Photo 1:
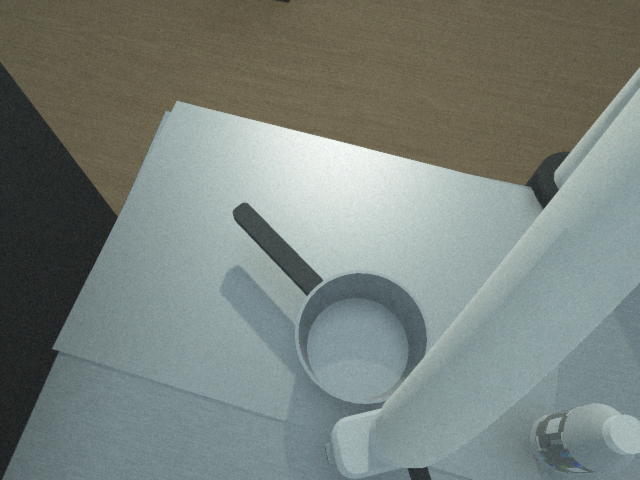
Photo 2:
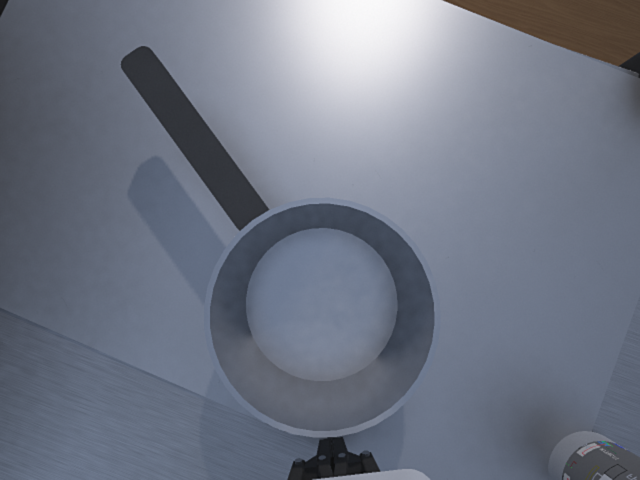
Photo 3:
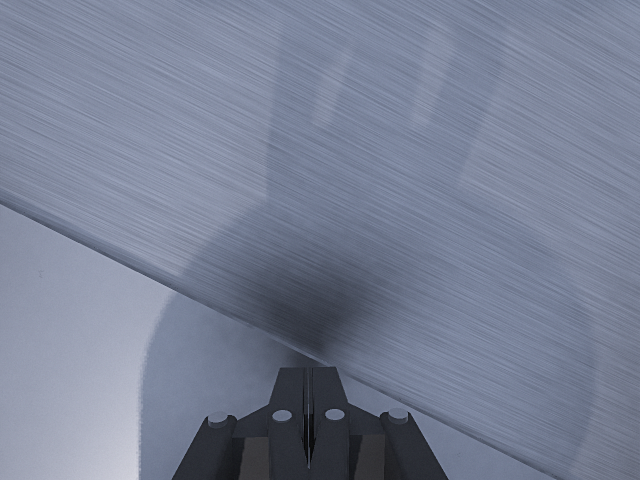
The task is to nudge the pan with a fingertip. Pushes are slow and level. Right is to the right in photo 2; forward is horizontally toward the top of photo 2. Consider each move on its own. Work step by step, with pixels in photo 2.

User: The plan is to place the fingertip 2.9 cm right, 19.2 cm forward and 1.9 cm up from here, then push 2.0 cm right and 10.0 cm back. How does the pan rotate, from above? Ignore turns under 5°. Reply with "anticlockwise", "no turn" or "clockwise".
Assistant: Center of mass: (314, 296)
Path: (375, 176) to (406, 323)
Looking along the push, its line passes 5.8 cm left of the center of mass.
Pushing on the left turns it clockwise.
Answer: clockwise

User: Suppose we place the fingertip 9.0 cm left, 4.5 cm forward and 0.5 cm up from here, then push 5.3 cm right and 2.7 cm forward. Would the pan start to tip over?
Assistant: Center of mass: (314, 296)
Path: (204, 387) to (280, 348)
The push is 1.5 cm up, and the edge of the base is 6.3 cm past the center of mass.
Tipping takes table friction over about 4.2, and most tables have less.
Answer: No
